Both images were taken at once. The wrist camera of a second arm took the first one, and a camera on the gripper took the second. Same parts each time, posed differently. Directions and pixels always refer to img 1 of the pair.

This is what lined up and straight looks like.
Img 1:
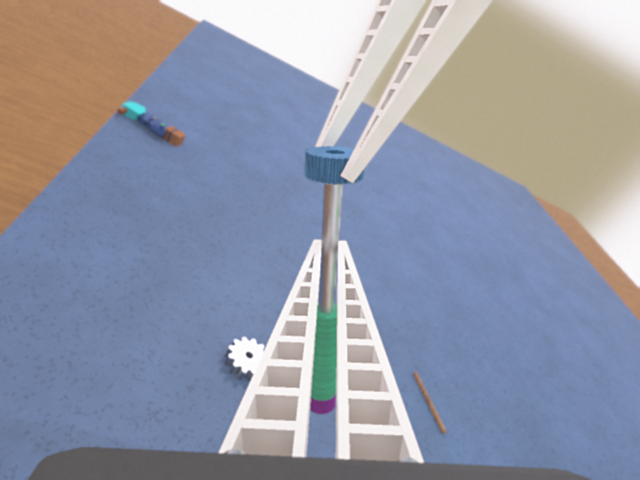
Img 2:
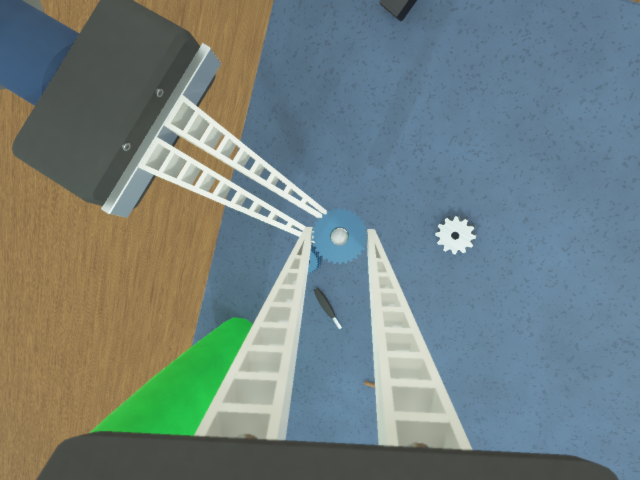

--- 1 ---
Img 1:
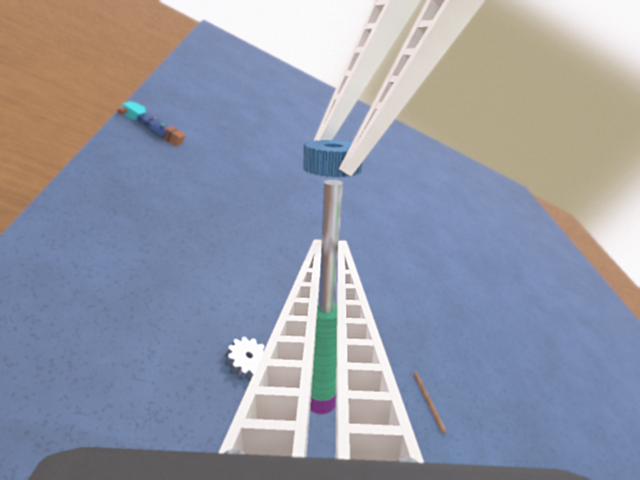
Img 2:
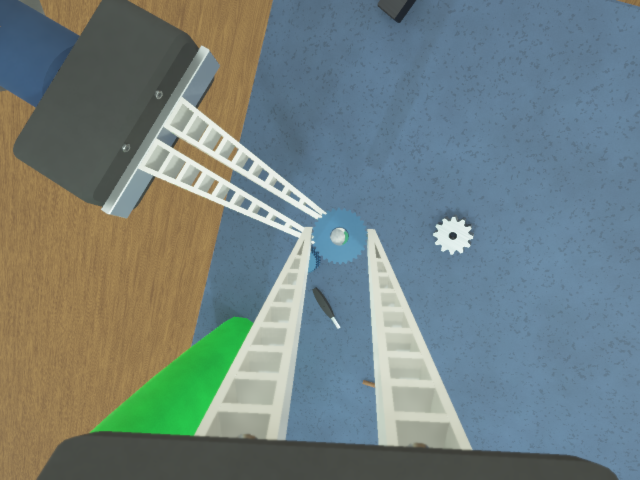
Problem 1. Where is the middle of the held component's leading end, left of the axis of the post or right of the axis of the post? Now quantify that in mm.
0.8 mm left
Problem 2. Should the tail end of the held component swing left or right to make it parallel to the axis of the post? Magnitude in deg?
0°
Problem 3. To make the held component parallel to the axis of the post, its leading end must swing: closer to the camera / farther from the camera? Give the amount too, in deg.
0°
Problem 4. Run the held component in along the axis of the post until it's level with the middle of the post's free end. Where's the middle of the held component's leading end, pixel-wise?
[331, 181]
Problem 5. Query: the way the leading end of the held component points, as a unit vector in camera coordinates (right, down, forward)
[-0.05, 0.91, 0.40]

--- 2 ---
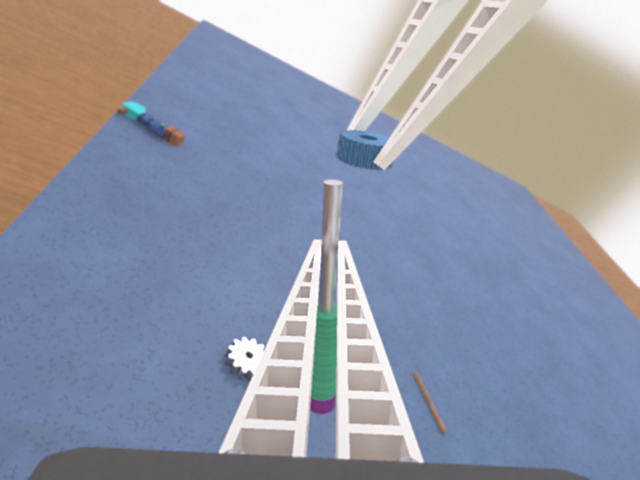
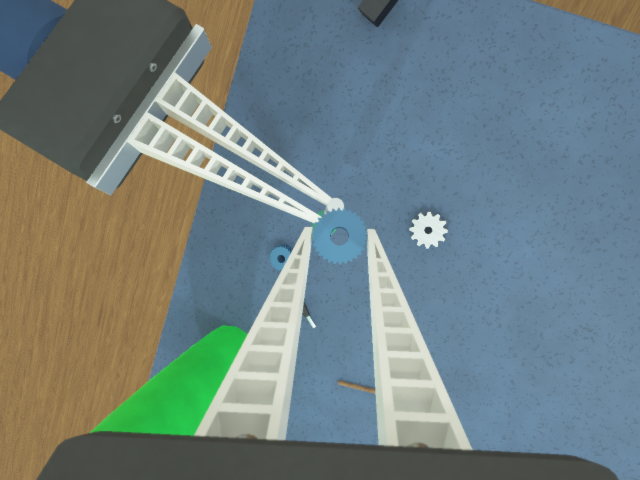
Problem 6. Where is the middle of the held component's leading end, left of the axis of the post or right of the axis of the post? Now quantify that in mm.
12.8 mm right
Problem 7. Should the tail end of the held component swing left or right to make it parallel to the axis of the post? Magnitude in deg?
6° left
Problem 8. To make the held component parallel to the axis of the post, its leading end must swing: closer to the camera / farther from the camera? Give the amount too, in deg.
3° closer
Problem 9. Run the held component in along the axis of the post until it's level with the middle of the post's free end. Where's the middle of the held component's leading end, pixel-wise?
[362, 178]
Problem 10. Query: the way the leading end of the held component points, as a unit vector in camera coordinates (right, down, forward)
[-0.15, 0.88, 0.45]

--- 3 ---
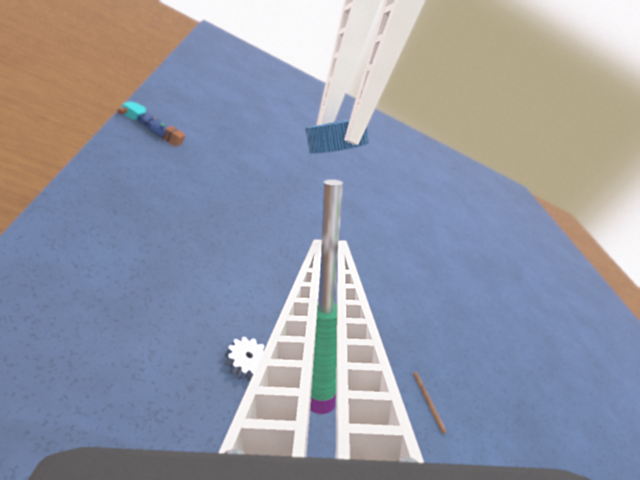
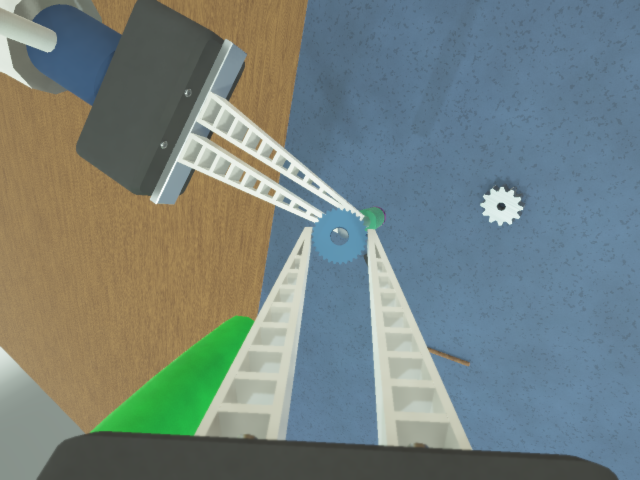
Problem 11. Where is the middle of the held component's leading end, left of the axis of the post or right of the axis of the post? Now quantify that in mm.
1.6 mm right
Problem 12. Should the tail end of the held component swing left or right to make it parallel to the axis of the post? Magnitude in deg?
12° right
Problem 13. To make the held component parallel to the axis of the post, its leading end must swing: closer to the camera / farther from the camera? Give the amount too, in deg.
6° farther
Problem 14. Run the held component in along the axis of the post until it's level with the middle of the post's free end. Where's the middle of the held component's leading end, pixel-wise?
[337, 182]
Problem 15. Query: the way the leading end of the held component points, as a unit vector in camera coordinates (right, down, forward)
[0.17, 0.94, 0.29]
